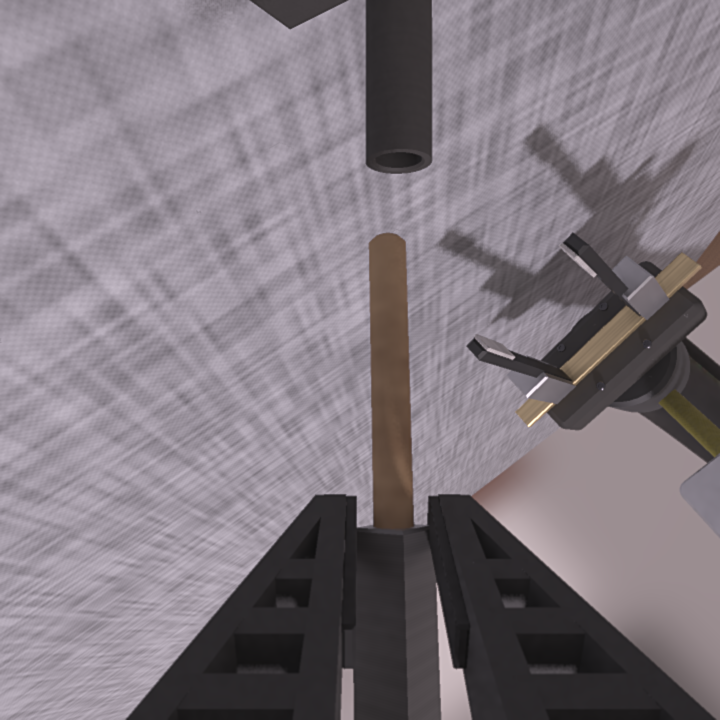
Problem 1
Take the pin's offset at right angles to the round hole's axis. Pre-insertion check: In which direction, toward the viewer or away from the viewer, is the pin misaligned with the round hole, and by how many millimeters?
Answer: Toward the viewer, 7.0 mm
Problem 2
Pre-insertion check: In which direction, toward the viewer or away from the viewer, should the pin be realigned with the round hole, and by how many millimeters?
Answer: Away from the viewer, 7.0 mm
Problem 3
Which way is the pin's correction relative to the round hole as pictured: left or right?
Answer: Right
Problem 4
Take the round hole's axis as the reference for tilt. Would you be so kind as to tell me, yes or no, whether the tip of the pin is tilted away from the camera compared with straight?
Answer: Yes
